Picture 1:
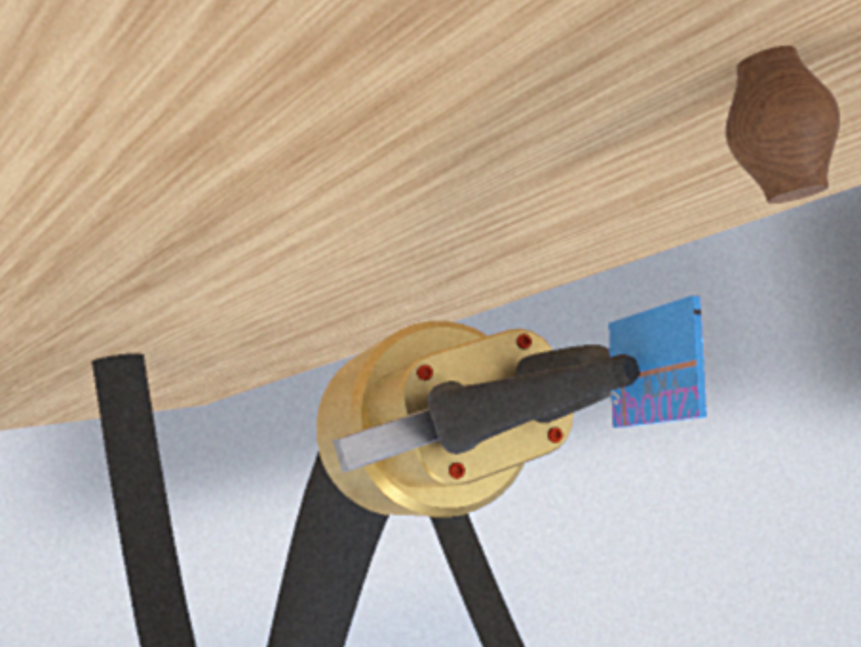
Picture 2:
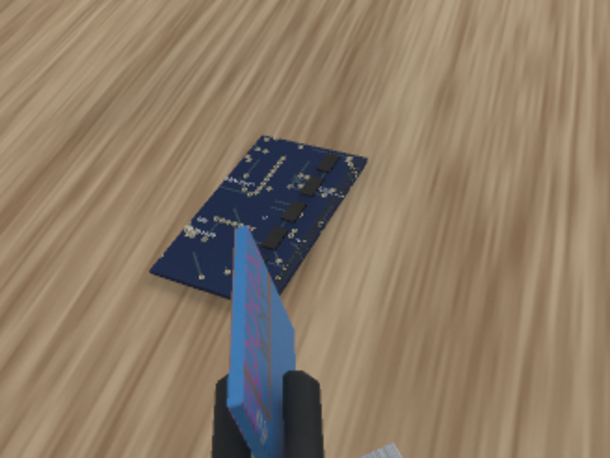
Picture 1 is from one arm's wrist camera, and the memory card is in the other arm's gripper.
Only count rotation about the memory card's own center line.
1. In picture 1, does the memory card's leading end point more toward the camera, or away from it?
Toward
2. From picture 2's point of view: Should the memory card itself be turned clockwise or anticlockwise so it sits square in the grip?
Clockwise
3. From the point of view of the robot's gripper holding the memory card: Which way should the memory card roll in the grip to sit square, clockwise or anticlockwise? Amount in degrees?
Clockwise, 18 degrees
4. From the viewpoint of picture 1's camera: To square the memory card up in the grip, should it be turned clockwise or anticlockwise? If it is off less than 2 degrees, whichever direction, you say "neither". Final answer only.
Anticlockwise
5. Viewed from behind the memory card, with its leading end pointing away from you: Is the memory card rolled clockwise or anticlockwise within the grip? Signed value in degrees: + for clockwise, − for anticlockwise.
-18
